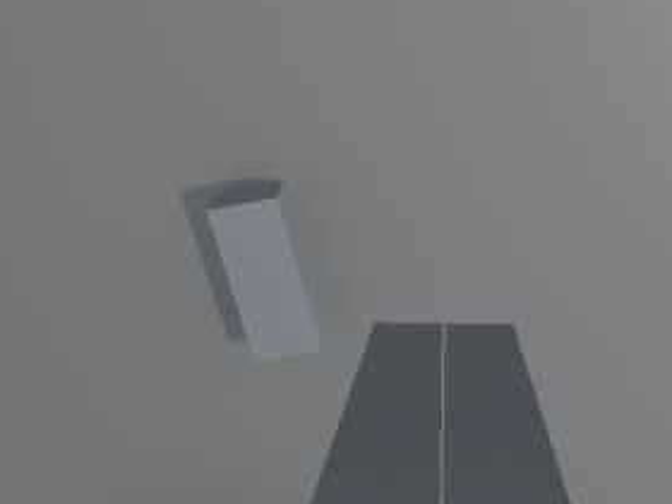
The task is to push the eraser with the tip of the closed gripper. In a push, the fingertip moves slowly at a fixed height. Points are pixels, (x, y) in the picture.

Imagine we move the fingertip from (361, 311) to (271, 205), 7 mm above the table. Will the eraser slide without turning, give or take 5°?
No
